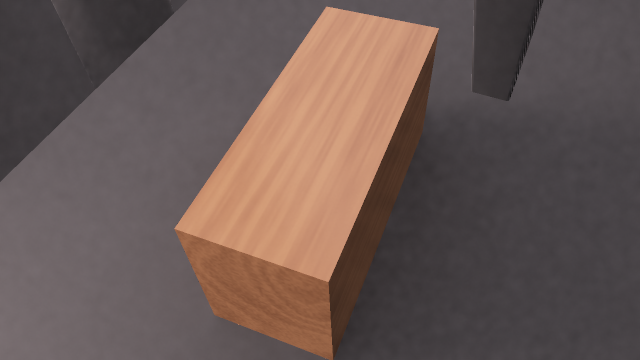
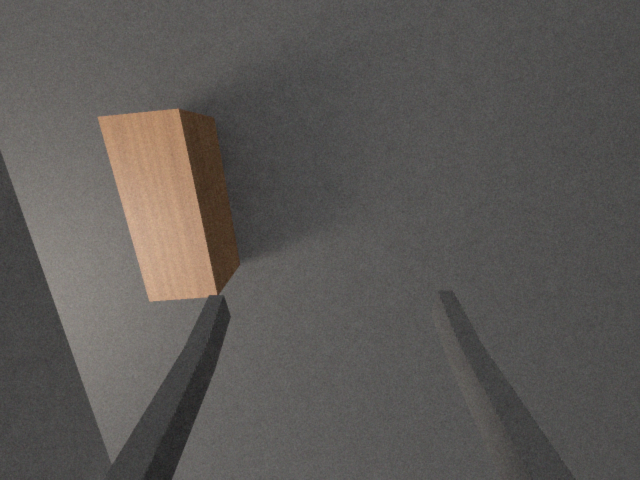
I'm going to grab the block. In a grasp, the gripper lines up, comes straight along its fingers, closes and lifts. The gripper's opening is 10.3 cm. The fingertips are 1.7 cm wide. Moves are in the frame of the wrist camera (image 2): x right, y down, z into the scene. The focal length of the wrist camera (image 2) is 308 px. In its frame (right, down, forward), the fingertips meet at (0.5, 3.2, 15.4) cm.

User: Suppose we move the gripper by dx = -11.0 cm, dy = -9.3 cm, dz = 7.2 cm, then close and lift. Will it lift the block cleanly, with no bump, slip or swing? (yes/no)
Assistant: yes

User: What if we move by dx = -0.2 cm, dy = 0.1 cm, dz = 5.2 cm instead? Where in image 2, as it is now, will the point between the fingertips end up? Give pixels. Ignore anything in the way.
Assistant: (324, 289)

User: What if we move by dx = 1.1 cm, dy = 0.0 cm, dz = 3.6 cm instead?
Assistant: (345, 292)

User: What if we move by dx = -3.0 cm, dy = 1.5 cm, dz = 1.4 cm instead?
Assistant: (274, 326)

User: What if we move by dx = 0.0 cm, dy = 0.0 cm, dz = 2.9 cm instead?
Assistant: (328, 294)

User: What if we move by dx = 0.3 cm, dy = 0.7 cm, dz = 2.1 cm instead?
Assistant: (333, 309)

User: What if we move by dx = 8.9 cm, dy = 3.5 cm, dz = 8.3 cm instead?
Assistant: (442, 327)

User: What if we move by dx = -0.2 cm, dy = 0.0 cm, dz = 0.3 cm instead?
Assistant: (325, 303)

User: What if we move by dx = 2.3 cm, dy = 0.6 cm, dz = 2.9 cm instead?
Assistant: (366, 305)
